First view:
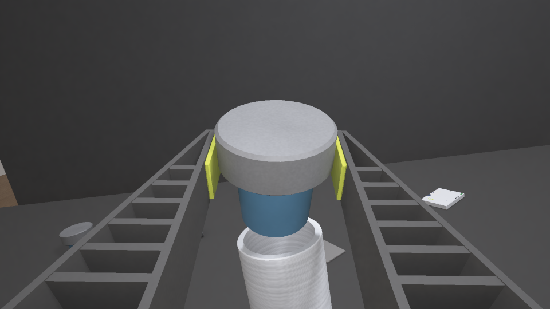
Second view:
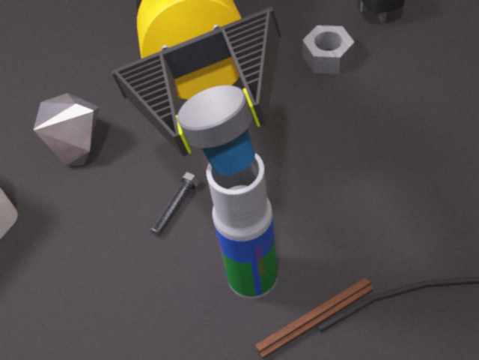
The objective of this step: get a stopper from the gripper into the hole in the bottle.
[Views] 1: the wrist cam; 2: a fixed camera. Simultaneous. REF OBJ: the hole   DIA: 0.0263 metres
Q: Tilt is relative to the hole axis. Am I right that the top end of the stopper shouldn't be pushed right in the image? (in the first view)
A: Yes
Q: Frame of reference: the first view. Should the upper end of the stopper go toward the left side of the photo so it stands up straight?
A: Yes
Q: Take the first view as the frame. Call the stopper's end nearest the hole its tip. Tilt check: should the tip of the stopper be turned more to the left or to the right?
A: right
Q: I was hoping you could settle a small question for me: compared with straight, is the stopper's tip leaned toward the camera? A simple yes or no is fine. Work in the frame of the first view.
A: No
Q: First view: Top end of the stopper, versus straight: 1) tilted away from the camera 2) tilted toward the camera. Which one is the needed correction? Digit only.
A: 1
